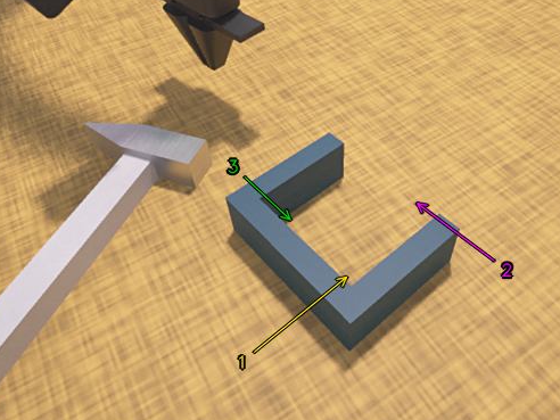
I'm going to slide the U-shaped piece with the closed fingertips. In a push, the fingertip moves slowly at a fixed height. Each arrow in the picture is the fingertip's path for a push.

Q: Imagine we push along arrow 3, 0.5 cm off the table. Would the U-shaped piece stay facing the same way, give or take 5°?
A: Yes.
